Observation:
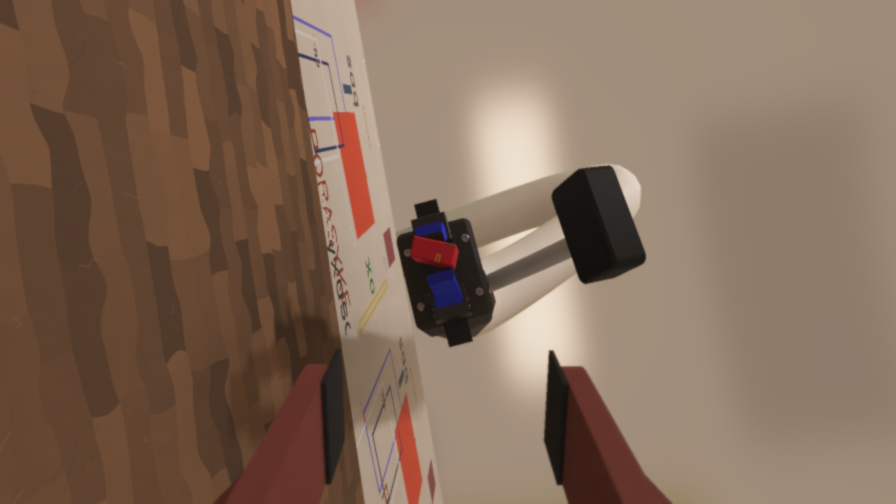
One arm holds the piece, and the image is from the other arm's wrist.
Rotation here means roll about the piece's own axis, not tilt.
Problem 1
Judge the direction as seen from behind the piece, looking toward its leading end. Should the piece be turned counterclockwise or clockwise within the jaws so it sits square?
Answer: clockwise
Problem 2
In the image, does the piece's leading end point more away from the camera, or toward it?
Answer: toward
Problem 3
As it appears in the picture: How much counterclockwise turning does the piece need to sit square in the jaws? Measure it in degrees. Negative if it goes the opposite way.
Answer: 26.6
